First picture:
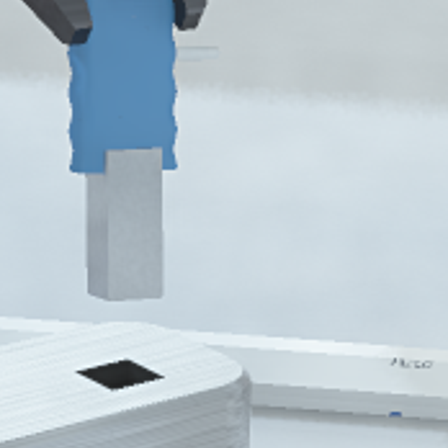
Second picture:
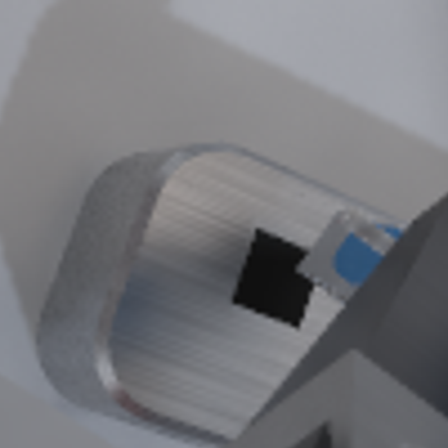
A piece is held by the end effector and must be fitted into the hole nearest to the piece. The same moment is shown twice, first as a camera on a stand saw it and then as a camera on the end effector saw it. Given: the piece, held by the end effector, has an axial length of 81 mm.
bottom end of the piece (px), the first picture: (125, 296)

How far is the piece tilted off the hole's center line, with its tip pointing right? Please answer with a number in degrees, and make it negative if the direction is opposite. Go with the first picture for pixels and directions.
1
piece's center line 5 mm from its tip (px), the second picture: (359, 266)

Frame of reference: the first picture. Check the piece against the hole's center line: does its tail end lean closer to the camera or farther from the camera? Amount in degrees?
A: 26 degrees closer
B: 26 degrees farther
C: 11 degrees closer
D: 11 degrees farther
D

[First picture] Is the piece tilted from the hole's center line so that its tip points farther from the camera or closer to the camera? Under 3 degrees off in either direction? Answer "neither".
closer

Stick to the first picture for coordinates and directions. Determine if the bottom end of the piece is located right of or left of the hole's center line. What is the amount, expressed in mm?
right, 0.6 mm

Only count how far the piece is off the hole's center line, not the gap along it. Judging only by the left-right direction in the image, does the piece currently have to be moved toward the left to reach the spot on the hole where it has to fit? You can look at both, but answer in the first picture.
Yes
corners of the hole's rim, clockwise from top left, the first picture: (74, 371), (127, 358), (165, 377), (111, 390)
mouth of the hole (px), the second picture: (278, 279)
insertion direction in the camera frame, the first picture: [-0.04, 0.95, 0.31]

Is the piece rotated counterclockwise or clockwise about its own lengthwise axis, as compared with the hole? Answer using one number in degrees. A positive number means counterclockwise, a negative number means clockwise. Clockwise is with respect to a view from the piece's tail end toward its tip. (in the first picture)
-13
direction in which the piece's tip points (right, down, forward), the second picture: [-0.48, -0.12, 0.87]
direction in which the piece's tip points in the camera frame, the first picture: [0.00, 0.99, 0.13]

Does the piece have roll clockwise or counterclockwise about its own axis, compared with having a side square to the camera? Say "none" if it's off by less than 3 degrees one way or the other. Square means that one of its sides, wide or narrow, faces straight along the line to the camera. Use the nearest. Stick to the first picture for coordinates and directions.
counterclockwise
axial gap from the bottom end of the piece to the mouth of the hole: 12.1 mm
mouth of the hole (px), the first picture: (119, 374)
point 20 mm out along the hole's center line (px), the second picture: (363, 279)
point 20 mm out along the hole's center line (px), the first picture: (120, 233)
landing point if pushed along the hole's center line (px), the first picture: (124, 381)
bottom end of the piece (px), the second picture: (343, 260)

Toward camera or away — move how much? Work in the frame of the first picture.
2.6 mm away from the camera.

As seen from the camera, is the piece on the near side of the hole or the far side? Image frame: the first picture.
near
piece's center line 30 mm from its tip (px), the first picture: (122, 70)
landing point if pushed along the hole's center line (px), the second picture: (293, 261)

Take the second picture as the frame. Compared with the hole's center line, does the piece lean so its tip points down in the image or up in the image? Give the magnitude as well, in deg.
up, 7 degrees

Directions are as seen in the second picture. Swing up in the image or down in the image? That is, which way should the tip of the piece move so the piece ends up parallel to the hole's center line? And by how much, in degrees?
down, 7 degrees
